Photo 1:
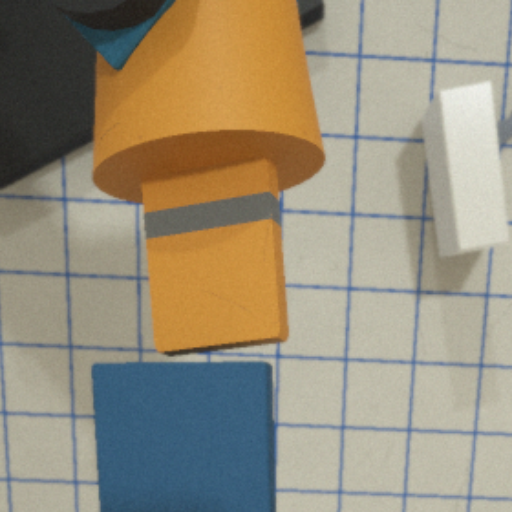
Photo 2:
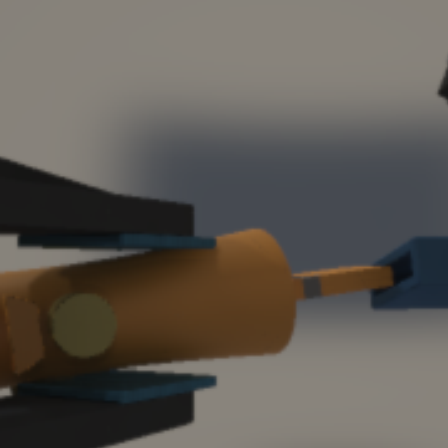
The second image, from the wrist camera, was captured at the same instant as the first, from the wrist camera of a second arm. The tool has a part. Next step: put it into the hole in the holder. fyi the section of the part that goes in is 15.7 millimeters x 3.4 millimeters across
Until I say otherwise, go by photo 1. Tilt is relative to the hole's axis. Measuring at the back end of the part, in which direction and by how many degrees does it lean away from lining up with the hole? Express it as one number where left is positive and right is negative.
+2°
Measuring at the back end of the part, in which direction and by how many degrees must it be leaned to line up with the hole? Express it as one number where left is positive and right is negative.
-2°
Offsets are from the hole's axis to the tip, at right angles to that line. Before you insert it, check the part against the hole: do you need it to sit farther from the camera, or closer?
Farther
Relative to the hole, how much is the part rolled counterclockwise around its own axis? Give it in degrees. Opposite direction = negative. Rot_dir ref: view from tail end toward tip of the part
-13
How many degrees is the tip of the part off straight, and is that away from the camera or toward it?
9°, toward the camera
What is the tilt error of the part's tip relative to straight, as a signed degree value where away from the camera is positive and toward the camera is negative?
-9°
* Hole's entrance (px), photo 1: (184,362)
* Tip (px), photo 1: (222,347)
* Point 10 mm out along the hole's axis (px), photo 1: (181,275)
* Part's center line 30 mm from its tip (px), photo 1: (202,88)
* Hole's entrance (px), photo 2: (391,275)
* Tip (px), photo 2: (370,275)
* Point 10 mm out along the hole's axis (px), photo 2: (335,275)
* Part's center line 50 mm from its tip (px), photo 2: (82,317)
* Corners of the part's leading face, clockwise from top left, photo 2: (350,267), (390,265), (393,285), (352,284)
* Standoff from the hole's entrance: 2 mm
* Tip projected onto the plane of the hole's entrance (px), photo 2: (379,275)
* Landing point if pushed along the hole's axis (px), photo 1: (222,362)
